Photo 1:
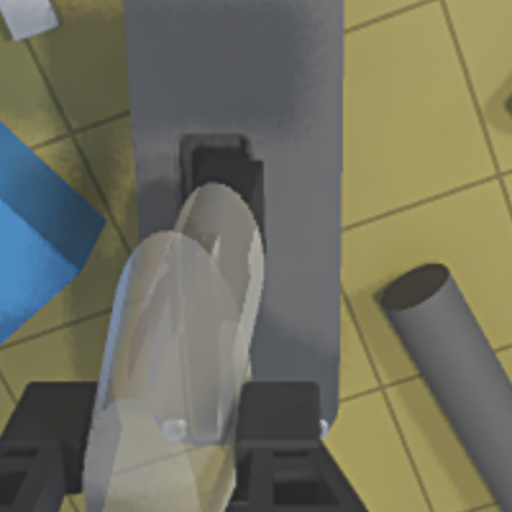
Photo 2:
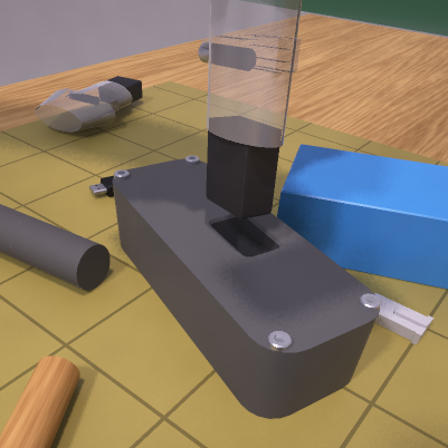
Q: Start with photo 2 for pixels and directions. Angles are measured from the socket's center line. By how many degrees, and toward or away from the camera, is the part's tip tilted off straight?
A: 9 degrees, toward the camera.

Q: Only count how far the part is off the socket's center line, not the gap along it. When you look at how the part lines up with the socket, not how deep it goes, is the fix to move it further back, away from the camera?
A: Yes

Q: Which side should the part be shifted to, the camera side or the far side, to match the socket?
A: The far side, 5 mm.

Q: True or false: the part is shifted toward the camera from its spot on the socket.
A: True

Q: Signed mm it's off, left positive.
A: 3 mm

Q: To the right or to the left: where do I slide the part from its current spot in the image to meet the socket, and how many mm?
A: To the right, 3 mm
